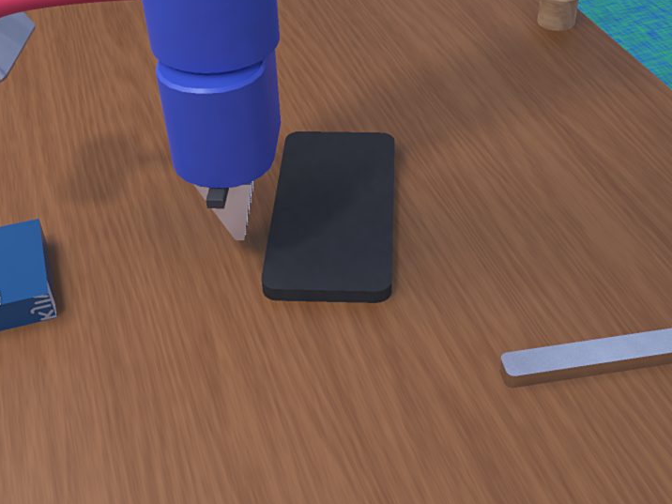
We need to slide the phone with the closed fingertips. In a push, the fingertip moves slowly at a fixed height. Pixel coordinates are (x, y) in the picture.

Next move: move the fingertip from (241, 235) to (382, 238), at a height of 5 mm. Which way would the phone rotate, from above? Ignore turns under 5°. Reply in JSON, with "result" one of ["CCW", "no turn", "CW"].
{"result": "CCW"}
